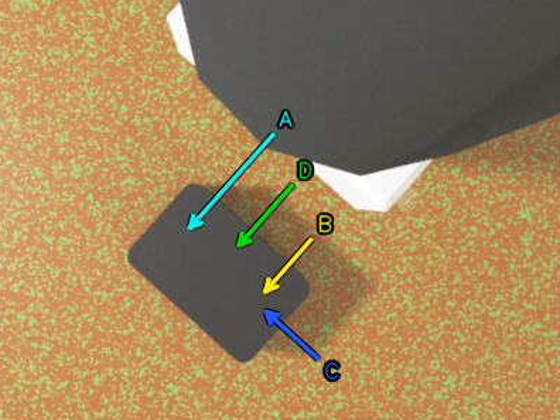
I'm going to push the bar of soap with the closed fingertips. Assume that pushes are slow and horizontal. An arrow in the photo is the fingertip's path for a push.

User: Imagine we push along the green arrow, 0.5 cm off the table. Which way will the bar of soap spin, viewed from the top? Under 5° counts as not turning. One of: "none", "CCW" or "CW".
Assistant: none
